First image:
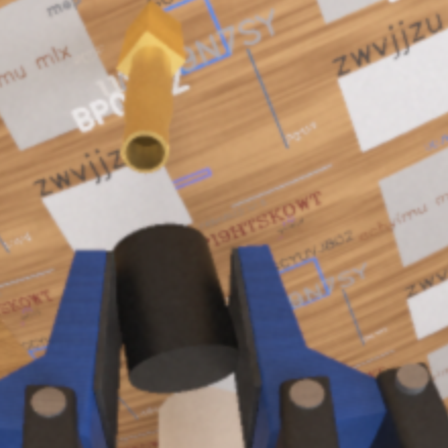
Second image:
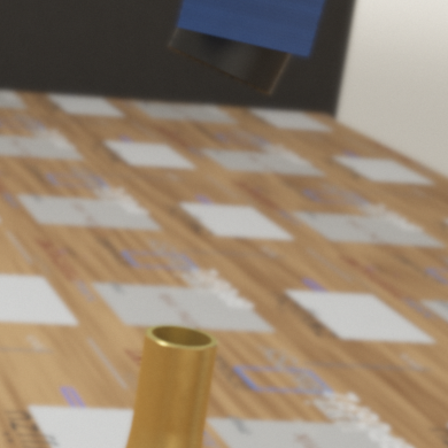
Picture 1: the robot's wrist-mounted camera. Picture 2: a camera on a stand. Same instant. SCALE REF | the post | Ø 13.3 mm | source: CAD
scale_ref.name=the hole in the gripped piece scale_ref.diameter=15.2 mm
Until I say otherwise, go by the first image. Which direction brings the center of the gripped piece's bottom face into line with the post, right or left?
left

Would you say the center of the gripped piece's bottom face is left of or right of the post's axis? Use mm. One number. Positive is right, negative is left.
4.0

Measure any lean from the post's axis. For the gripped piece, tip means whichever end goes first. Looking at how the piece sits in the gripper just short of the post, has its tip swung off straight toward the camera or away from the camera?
Its tip has swung 17° toward the camera.

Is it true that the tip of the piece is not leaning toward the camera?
No

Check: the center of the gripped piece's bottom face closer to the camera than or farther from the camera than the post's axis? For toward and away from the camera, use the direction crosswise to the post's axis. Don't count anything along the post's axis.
closer

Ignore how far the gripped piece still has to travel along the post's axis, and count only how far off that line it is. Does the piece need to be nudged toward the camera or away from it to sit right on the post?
Away from it

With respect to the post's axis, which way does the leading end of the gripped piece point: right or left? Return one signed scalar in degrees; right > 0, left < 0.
-10

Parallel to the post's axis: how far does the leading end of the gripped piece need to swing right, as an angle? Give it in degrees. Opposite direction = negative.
10
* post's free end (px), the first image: (145, 153)
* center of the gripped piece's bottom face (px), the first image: (159, 253)
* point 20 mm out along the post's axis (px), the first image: (142, 188)
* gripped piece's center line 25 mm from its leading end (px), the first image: (185, 364)
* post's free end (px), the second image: (181, 336)
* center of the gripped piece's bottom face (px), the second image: (218, 71)
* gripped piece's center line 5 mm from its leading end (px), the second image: (231, 45)
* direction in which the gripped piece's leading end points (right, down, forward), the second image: [-0.42, 0.89, 0.17]
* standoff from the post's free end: 48.2 mm
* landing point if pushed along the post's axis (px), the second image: (178, 328)
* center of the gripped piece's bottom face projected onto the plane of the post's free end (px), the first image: (159, 149)

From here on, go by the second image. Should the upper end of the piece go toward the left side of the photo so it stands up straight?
Yes

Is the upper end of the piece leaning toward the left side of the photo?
No
